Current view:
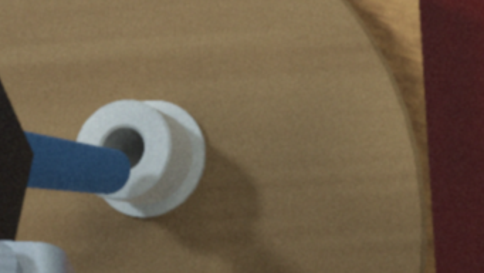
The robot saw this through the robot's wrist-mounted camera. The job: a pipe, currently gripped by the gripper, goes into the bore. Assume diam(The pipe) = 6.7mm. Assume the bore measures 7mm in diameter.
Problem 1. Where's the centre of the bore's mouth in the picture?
x=122, y=149
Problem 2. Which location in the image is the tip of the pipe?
x=109, y=171
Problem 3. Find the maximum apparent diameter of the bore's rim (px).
47
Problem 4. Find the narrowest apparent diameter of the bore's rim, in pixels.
41
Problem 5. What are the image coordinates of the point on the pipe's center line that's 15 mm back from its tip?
x=66, y=165
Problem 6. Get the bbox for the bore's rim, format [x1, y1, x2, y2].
[100, 126, 144, 171]
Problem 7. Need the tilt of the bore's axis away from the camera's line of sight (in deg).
18
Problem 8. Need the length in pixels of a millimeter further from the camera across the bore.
6.1
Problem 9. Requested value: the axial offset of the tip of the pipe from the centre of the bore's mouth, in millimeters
6.5
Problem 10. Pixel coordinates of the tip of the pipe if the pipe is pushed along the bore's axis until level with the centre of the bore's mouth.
x=122, y=174
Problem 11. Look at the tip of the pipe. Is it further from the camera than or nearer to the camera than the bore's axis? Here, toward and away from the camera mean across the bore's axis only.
Nearer
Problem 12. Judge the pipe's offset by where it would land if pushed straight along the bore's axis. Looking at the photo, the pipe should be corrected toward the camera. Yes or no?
No
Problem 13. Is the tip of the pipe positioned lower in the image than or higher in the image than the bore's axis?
Lower
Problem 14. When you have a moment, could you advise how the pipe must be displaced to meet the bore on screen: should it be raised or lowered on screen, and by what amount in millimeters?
Raised, 3.7 mm
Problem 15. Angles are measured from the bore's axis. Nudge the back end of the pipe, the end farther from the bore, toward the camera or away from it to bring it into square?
Toward the camera
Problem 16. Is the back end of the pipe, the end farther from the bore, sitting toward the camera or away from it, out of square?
Away from it
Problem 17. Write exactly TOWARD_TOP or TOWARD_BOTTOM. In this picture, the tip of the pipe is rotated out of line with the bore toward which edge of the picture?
TOWARD_TOP
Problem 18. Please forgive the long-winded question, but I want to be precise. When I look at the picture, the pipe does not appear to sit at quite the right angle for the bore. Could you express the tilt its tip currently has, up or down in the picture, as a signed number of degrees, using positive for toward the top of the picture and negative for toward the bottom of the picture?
+2°
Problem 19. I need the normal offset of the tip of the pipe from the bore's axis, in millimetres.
3.9
